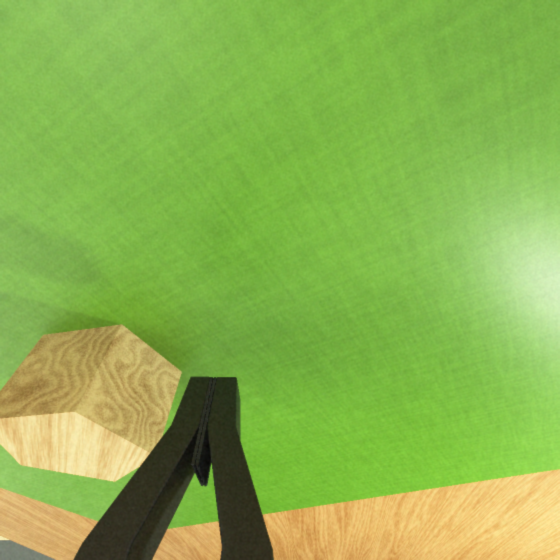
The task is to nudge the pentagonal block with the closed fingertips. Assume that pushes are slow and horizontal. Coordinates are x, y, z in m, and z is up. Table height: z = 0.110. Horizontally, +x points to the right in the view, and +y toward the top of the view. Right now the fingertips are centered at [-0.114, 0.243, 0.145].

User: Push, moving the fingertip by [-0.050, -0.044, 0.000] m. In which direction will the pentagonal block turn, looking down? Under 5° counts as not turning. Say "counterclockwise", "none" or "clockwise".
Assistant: clockwise
